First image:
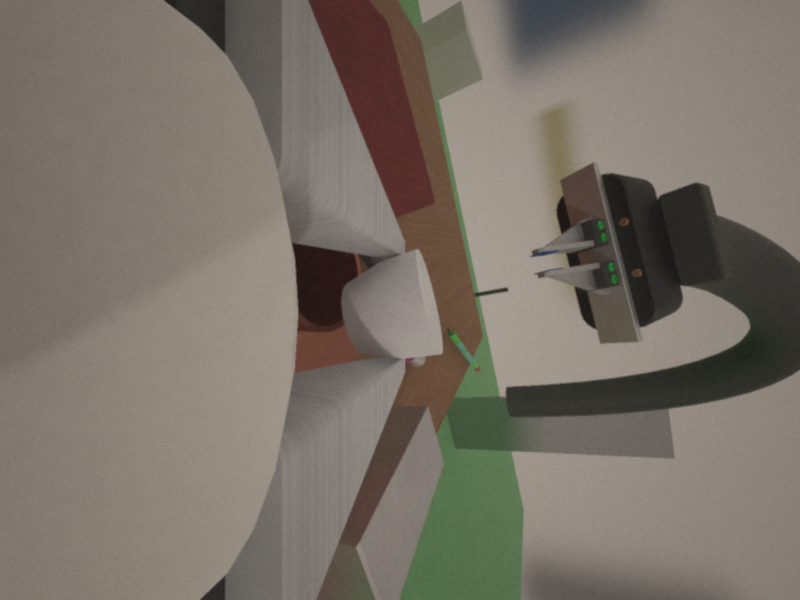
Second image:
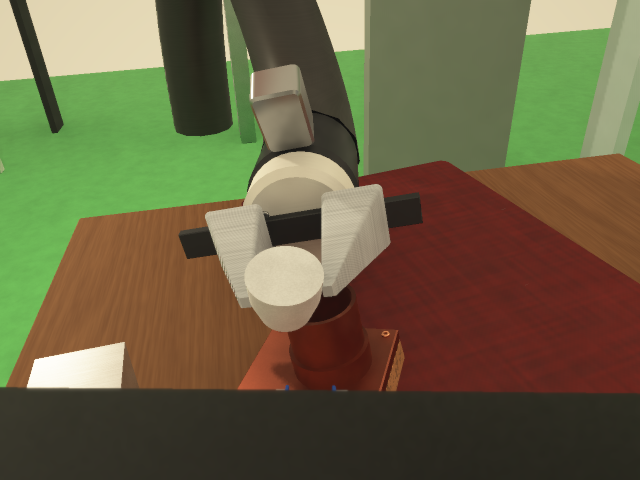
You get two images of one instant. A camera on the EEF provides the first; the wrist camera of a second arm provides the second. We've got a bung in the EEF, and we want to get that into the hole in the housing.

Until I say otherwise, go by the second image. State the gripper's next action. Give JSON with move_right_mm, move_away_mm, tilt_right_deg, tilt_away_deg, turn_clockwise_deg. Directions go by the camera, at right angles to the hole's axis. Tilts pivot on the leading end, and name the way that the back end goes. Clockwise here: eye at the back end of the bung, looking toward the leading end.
{"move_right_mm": 15.7, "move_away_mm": 6.7, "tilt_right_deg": -9, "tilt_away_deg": 19, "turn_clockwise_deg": 0}
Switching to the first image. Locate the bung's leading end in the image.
[357, 317]
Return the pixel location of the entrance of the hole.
[327, 274]
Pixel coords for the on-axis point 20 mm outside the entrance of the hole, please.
[382, 270]
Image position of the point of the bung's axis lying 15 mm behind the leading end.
[400, 308]
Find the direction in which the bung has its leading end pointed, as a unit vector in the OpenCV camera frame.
[-0.96, 0.22, 0.20]
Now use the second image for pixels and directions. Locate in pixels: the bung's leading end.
[285, 310]
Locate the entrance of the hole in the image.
[318, 300]
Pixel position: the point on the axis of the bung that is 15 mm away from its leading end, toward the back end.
[284, 289]
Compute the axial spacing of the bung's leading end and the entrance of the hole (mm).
4 mm
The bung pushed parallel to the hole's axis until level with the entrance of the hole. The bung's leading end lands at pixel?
[287, 317]
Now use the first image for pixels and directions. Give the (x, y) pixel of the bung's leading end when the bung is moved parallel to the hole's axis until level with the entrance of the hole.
[347, 317]
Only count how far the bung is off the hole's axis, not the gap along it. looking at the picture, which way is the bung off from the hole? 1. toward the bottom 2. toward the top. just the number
1
